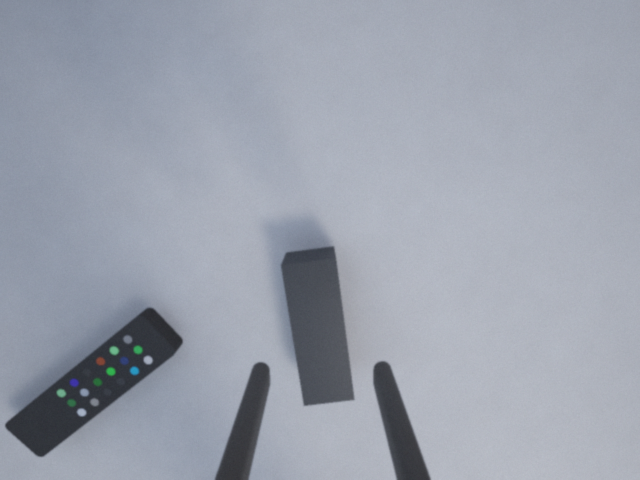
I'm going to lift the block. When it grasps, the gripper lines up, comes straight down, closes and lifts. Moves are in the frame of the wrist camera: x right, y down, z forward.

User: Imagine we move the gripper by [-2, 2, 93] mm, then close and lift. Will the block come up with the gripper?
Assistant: No

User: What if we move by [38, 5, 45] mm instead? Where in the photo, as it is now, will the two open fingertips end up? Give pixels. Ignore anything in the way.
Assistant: [344, 355] and [424, 354]

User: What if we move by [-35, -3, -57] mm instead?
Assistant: [134, 434] and [288, 433]

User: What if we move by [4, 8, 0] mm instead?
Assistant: [279, 391] and [381, 390]

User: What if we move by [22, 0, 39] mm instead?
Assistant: [317, 349] and [400, 349]

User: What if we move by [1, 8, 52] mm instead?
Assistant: [283, 355] and [361, 354]

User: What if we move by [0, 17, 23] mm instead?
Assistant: [276, 390] and [366, 389]

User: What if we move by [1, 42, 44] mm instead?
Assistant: [281, 416] and [362, 415]

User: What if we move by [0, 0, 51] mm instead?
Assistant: [282, 343] and [360, 343]
